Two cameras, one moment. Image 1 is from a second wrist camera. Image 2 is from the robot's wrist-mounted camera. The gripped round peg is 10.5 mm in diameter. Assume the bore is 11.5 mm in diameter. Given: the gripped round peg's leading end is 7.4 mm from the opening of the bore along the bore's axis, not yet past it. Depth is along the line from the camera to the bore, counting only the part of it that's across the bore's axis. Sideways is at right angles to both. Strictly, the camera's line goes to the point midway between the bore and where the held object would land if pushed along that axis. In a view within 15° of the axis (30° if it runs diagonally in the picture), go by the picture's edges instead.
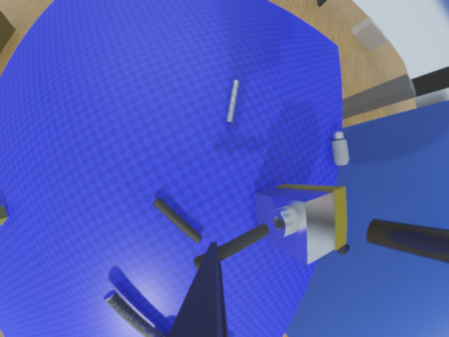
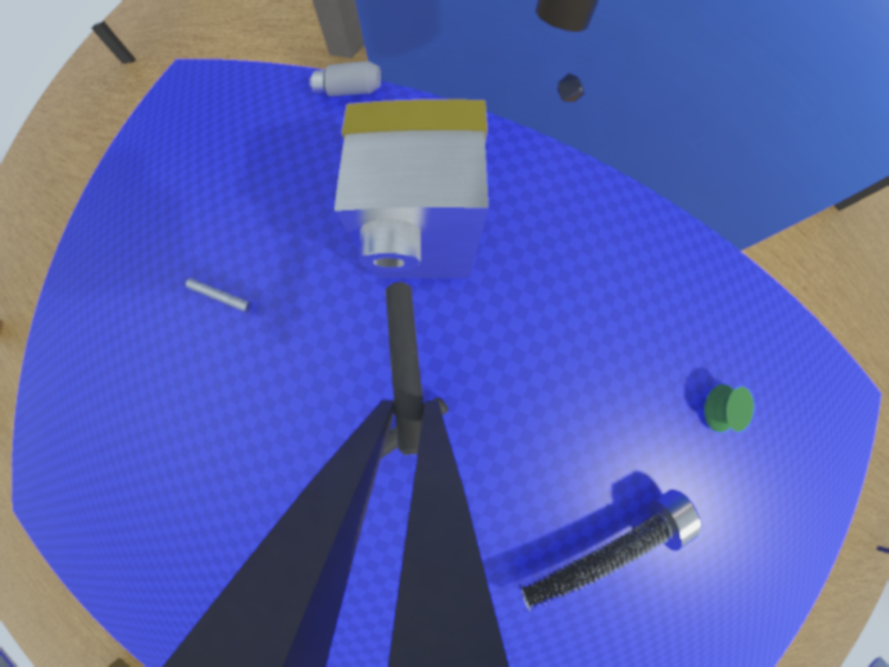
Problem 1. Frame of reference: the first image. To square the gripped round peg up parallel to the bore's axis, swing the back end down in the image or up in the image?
Up
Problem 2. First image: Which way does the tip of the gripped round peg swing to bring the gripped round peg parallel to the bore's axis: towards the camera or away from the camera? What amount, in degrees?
9.0° towards
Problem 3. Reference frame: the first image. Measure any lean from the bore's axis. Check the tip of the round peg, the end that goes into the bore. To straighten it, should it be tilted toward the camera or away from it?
Toward the camera
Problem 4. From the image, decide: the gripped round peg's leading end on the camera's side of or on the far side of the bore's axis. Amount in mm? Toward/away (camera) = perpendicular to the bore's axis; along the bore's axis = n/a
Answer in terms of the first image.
6.3 mm to the far side
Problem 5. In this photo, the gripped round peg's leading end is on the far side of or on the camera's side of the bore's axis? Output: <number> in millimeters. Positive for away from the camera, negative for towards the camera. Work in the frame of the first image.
6.3
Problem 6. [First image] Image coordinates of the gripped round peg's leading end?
(266, 228)
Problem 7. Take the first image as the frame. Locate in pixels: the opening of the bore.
(277, 223)
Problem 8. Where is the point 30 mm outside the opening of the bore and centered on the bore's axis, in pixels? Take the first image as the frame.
(242, 234)
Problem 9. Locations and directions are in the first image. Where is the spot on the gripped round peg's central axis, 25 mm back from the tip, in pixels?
(241, 242)
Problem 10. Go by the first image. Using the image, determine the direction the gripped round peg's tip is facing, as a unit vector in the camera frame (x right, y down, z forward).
[0.84, -0.26, 0.49]
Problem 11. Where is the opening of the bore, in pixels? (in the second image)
(389, 262)
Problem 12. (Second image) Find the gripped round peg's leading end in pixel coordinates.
(398, 285)
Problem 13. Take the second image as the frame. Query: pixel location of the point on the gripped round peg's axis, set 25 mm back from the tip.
(403, 347)
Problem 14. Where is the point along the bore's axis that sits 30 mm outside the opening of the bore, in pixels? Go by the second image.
(386, 342)
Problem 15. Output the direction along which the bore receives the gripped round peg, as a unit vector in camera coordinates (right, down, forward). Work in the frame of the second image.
[0.00, -0.99, 0.13]
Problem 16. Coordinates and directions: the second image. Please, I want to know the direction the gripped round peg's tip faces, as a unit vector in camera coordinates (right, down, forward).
[-0.12, -0.93, 0.34]
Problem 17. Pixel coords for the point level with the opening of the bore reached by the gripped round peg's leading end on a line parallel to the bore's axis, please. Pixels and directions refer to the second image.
(398, 267)
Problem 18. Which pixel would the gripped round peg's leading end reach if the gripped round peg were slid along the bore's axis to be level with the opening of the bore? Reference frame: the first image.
(274, 225)
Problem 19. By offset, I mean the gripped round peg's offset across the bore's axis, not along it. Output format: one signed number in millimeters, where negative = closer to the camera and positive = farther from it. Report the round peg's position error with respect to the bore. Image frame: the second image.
5.1
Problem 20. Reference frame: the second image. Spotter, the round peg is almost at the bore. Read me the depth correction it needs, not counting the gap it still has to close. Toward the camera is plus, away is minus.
+5.1 mm
